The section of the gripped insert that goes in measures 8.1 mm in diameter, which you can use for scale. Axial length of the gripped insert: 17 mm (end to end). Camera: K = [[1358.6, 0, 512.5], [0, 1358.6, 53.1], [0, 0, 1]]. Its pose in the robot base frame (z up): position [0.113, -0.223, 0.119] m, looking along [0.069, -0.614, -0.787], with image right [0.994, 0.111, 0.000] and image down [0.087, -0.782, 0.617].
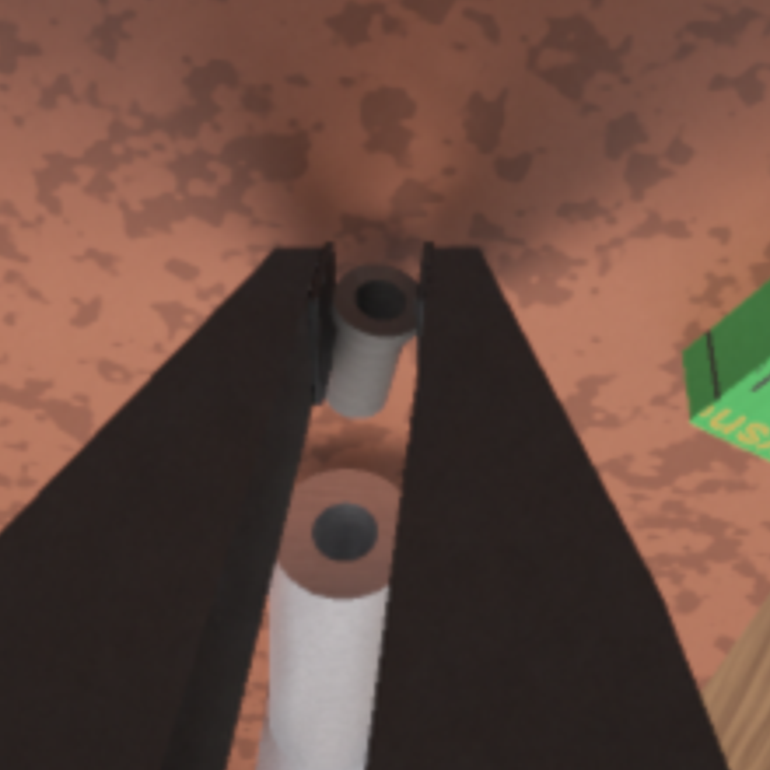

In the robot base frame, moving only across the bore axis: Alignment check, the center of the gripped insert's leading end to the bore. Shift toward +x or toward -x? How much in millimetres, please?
0 mm
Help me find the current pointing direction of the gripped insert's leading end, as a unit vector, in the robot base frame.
[-0.13, -0.99, 0.00]
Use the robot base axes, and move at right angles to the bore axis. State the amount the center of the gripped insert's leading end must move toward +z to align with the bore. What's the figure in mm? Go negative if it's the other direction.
2
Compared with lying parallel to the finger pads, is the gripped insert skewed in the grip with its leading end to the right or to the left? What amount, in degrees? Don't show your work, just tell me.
14° left
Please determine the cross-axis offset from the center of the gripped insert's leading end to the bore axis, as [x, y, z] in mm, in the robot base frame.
[0.0, 0.0, 1.7]
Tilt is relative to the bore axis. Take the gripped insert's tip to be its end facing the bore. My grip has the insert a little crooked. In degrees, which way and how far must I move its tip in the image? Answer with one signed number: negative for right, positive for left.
-7°
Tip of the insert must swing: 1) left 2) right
2
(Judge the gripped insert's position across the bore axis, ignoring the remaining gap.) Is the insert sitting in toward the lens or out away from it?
out
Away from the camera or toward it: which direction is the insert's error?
Away from the camera.
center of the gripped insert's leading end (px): (355, 391)
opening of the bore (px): (345, 531)
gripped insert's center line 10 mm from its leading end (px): (369, 339)
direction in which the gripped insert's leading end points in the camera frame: [-0.24, 0.76, 0.60]
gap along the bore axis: 28 mm
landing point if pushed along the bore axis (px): (346, 520)
